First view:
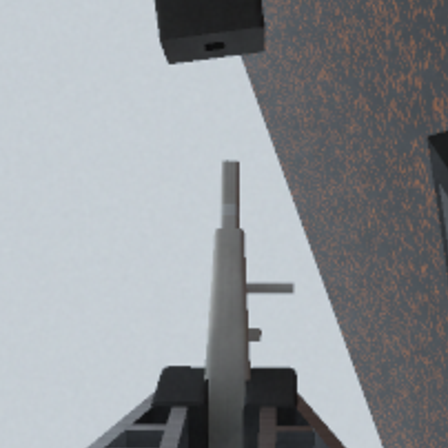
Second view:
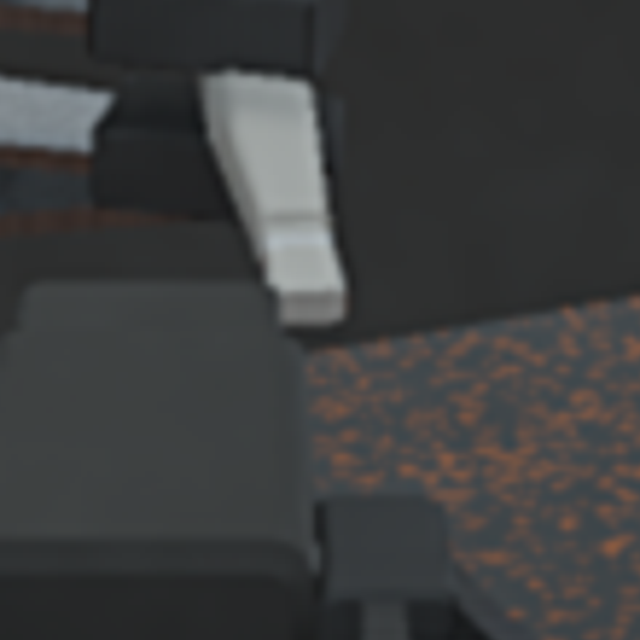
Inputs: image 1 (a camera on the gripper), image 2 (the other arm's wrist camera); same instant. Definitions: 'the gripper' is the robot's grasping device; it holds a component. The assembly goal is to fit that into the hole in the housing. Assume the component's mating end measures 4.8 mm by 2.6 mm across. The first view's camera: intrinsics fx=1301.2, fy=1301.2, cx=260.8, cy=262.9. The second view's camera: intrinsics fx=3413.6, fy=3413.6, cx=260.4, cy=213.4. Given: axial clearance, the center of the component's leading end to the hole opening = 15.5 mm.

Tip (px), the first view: [230, 163]
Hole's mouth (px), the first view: [214, 46]
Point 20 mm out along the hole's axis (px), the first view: [233, 186]
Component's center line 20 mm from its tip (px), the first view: [228, 297]
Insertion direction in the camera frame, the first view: [-0.13, -0.99, 0.04]
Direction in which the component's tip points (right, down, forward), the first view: [0.01, -0.99, 0.15]
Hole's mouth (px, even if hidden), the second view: [153, 389]
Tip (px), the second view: [311, 306]
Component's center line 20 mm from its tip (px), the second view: [277, 179]
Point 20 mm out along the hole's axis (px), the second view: [161, 285]
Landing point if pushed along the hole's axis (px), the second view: [314, 388]
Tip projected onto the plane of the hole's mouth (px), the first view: [216, 61]
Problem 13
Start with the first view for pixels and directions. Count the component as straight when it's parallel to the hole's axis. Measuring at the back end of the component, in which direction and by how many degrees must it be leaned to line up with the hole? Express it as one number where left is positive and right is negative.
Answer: -8°
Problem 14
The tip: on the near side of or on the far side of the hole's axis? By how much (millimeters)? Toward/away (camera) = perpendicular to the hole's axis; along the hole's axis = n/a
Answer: 10.3 mm to the far side
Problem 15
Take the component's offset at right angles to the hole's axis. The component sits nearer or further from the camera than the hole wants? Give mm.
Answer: Further, 10.3 mm.
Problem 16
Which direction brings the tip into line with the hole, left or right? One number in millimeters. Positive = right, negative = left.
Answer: 0.0
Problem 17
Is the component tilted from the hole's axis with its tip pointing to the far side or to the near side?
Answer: Far side
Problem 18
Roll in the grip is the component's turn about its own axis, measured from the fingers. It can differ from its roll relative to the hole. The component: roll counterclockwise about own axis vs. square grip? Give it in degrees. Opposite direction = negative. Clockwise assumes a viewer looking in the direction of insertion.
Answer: 0
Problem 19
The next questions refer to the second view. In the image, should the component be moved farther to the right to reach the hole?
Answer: No
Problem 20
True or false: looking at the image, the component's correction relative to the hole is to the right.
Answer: False
